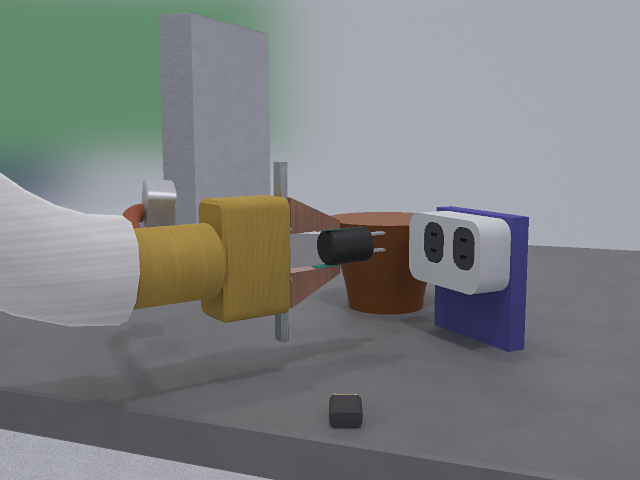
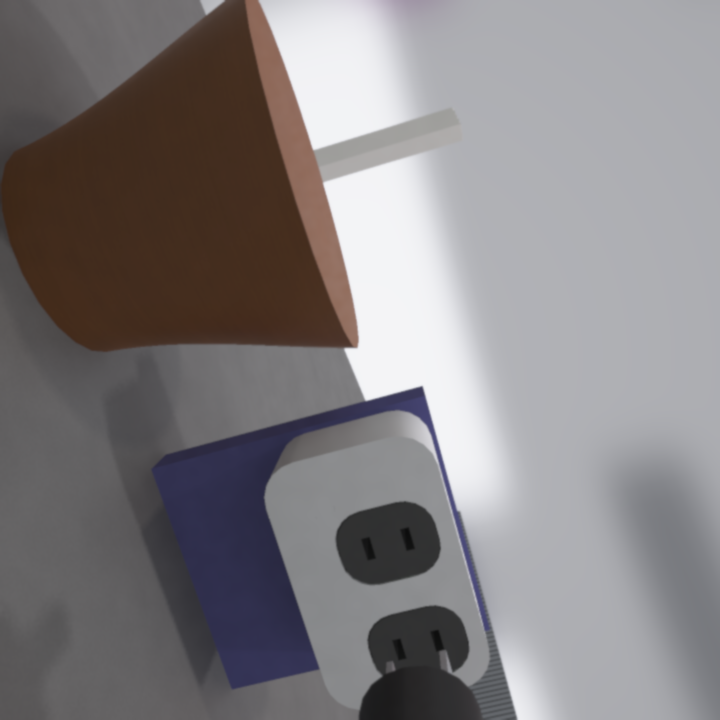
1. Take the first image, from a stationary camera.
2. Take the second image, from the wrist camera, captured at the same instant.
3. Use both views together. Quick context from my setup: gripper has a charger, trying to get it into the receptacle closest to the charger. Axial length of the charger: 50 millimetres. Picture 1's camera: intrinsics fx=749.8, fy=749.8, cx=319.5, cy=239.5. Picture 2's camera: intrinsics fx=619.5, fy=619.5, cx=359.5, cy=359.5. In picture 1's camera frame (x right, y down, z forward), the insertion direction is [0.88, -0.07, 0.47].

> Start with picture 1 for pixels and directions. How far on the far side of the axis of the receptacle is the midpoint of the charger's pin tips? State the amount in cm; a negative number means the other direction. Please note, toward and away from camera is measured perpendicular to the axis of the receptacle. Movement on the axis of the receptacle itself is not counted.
-0.7
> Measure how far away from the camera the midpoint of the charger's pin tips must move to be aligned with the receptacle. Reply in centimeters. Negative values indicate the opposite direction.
0.7
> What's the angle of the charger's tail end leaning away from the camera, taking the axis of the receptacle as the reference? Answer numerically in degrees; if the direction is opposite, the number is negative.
0
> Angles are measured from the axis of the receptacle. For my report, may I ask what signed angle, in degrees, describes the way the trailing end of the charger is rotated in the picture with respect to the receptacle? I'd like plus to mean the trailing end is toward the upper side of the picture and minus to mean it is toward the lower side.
-2°
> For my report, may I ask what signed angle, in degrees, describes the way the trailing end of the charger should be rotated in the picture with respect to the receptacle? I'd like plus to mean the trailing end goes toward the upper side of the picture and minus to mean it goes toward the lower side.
+2°
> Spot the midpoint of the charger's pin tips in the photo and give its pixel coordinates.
(383, 240)
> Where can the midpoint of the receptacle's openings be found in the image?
(433, 242)
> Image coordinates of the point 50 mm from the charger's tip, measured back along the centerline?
(324, 247)
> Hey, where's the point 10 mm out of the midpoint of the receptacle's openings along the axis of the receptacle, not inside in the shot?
(423, 243)
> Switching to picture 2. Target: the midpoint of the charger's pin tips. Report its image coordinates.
(419, 666)
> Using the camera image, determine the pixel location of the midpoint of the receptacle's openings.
(387, 544)
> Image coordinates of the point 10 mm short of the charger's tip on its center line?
(420, 698)
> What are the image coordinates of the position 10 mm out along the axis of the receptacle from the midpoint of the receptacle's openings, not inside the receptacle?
(388, 560)
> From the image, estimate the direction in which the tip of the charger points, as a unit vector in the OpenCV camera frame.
[0.07, -0.20, 0.98]
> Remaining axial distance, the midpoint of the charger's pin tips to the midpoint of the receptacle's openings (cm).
5.1 cm
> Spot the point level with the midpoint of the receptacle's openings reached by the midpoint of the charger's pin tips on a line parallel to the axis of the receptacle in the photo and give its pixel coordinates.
(410, 556)
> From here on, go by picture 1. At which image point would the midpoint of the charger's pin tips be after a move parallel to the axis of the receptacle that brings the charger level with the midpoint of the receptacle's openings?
(438, 236)
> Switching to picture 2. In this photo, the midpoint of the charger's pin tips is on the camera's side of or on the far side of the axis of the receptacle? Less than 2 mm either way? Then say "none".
Far side
